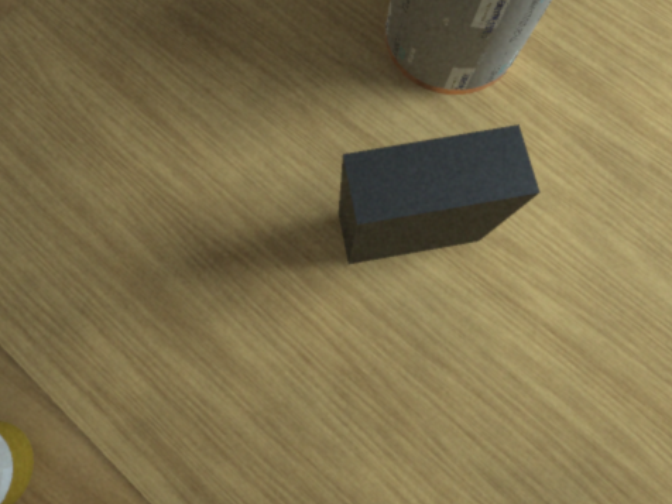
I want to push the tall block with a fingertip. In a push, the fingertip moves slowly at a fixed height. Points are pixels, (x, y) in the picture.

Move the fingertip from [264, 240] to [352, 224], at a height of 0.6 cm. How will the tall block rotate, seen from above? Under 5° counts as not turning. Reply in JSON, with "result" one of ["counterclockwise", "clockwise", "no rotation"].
{"result": "no rotation"}
